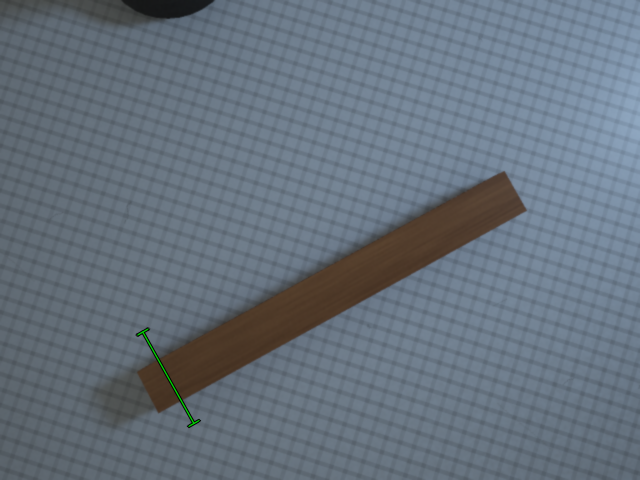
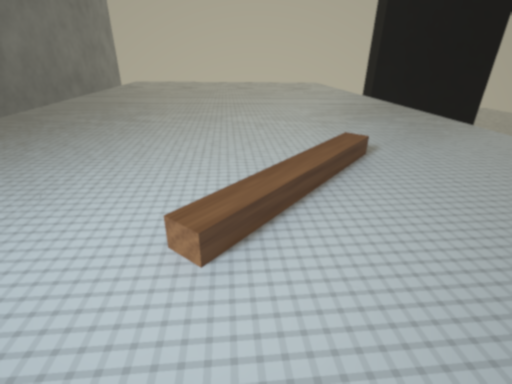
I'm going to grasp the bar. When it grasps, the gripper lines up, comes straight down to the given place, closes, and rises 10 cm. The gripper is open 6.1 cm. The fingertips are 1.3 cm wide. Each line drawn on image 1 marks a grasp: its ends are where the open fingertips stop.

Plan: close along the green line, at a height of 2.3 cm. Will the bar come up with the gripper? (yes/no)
no
